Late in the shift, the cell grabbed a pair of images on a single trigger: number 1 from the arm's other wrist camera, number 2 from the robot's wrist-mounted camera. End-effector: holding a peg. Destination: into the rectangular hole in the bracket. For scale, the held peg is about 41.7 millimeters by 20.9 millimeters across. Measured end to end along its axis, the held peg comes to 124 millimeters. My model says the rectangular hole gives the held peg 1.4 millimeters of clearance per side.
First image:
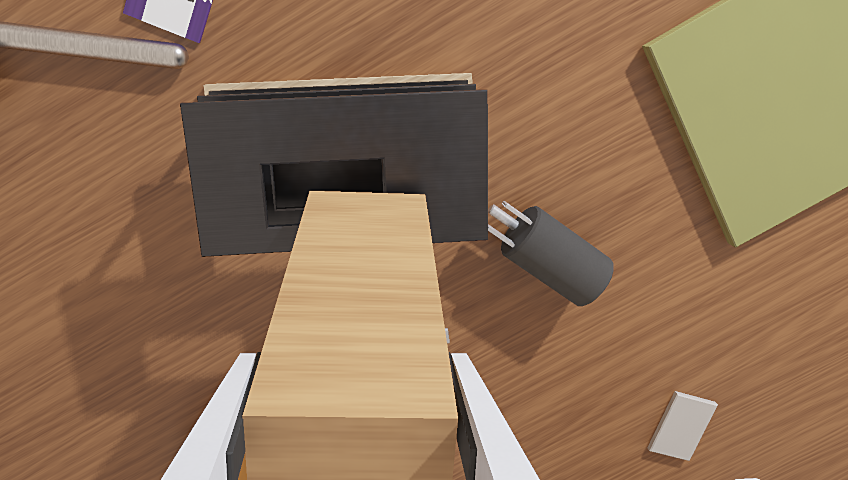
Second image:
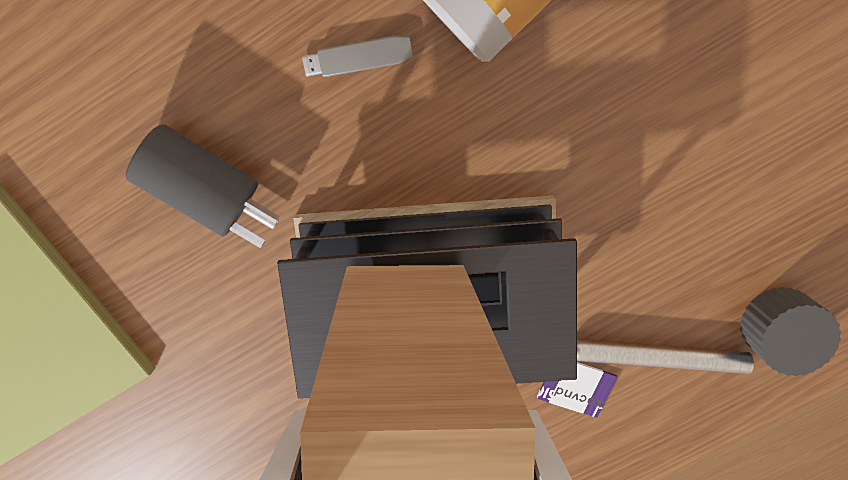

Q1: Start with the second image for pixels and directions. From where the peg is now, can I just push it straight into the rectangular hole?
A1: Not yet. Swing the peg's back end 2° to the left and 7° away from the viewer, pivoting on its tip. Turn it 4° anticlockwise, as seen from its back end. Move the peg 15.5 mm to the right and 8.4 mm away from the viewer. Then slide it straight in.
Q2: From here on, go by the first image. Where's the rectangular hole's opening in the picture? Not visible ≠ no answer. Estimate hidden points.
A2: [324, 193]
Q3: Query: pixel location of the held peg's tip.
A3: [367, 219]
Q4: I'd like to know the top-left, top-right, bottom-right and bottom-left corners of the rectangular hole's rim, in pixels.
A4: [261, 165], [383, 159], [386, 220], [267, 227]
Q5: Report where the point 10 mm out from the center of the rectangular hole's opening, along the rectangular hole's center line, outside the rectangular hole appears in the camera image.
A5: [323, 200]
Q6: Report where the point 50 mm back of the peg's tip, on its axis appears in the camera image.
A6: [362, 283]
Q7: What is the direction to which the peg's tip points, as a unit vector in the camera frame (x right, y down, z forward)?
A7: [-0.04, -0.42, 0.91]
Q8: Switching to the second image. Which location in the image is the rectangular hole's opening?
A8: [448, 306]
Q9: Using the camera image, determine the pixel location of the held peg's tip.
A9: [405, 293]
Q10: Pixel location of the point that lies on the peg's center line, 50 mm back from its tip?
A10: [408, 341]
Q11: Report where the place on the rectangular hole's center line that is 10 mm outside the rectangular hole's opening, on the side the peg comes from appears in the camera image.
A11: [449, 317]
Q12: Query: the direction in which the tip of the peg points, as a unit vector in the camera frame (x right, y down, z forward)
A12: [-0.03, -0.20, 0.98]
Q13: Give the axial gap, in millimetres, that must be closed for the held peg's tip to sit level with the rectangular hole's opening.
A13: 6.4 mm
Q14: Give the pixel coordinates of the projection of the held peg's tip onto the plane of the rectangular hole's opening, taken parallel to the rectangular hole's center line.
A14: [405, 287]
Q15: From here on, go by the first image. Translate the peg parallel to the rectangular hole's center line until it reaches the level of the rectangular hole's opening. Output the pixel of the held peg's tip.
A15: [367, 214]
